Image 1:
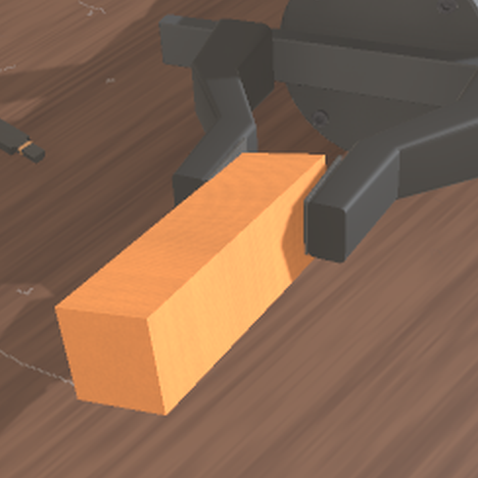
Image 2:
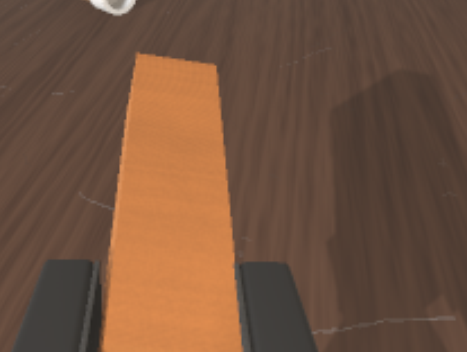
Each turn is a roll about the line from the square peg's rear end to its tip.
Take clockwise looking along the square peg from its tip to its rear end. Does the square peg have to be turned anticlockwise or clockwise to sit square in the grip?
clockwise
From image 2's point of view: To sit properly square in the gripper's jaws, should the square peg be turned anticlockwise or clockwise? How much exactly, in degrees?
9 deg anticlockwise
